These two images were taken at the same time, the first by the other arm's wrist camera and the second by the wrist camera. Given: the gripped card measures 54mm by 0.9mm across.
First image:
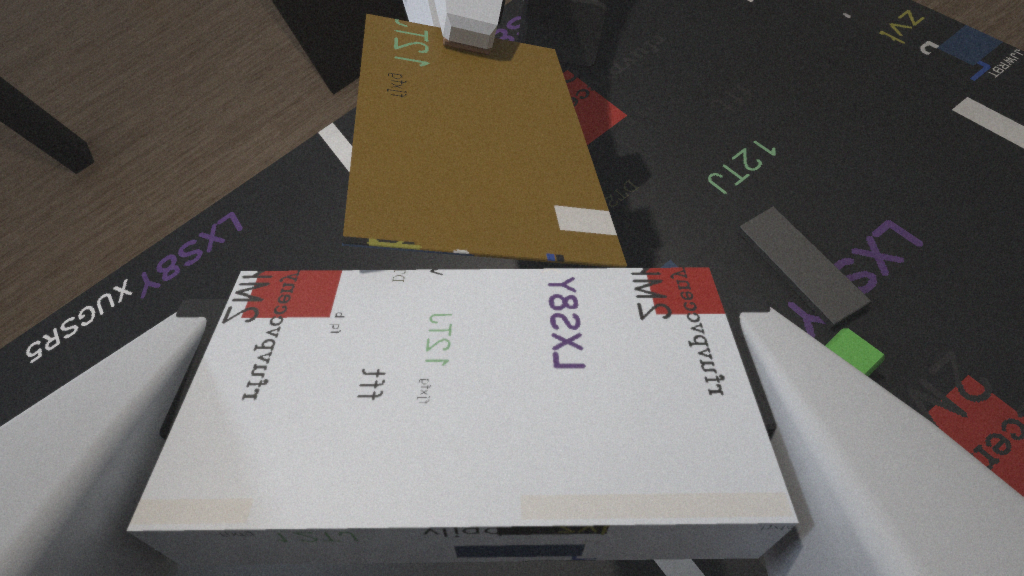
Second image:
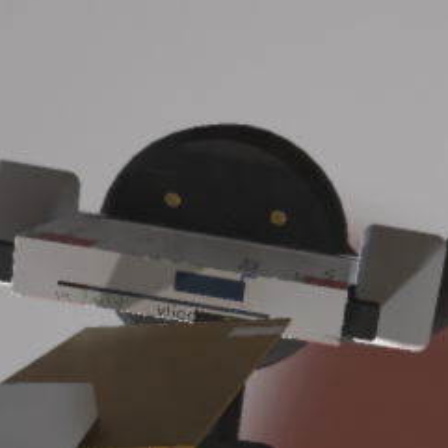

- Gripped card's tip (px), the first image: (494, 256)
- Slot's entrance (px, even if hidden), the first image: (456, 286)
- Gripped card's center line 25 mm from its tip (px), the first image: (482, 170)
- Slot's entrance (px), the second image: (164, 299)
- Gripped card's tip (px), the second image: (188, 324)
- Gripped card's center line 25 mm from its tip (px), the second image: (156, 351)
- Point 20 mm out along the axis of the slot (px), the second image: (147, 316)
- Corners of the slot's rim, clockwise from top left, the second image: (61, 280), (265, 314), (264, 318), (61, 285)
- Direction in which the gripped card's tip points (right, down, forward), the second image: [0.07, -0.29, 0.95]
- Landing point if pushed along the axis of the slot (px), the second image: (190, 321)
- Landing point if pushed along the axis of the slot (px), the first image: (494, 269)

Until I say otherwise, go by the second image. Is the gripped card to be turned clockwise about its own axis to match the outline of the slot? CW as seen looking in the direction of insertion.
Yes

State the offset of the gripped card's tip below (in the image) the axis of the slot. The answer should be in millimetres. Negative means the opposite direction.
5.7

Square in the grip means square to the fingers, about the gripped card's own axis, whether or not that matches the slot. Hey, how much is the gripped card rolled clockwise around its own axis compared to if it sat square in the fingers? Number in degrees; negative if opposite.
1

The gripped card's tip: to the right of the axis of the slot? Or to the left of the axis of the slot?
Right

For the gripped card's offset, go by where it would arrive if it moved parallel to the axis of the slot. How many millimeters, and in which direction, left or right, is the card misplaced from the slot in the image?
6.3 mm, right

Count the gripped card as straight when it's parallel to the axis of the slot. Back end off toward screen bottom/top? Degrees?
Toward screen bottom, 2°

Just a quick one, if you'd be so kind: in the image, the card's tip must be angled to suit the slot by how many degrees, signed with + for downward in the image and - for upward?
+2°
